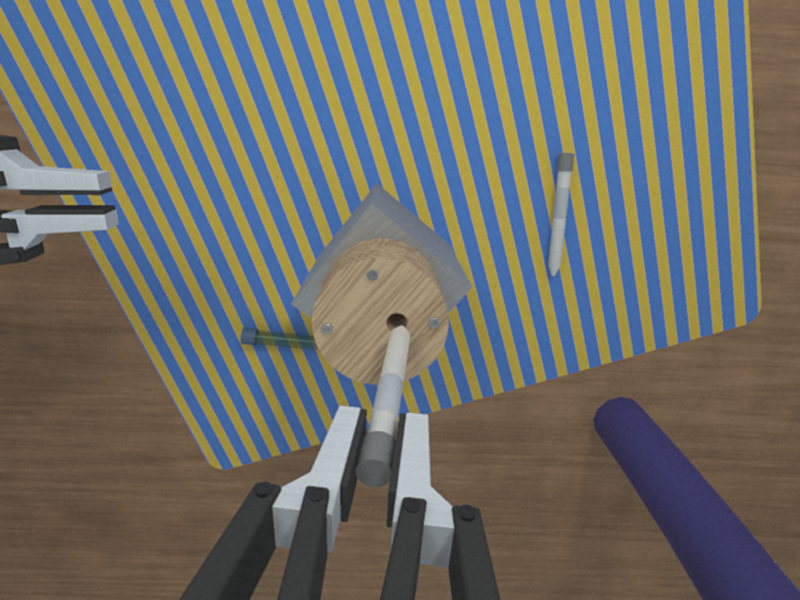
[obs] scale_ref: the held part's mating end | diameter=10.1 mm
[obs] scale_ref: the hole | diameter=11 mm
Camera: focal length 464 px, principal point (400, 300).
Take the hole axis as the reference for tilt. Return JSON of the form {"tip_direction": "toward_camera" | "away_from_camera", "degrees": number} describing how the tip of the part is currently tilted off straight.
{"tip_direction": "toward_camera", "degrees": 4}
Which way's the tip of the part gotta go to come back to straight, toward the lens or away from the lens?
Away
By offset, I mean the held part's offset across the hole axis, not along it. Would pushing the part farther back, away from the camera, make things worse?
Yes
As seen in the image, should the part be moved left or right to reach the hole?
Left
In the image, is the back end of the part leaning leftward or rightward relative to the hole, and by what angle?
Leftward, 7°
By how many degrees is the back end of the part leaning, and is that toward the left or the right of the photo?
7°, toward the left.
